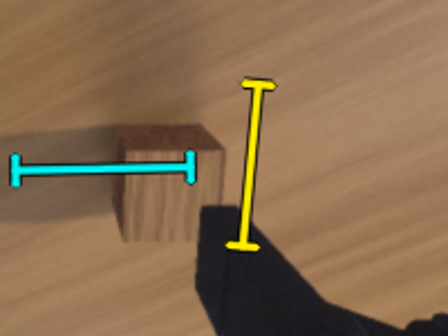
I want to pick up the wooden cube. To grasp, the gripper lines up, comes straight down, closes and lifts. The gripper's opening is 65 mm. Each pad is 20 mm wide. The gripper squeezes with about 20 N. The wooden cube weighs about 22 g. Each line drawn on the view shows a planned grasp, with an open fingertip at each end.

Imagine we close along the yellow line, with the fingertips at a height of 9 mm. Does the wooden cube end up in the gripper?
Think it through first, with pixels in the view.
Open fingertips: (258, 84) and (242, 246)
Way in: clear.
Between the pads: nothing. They close 7 mm to the side of it.
Answer: No
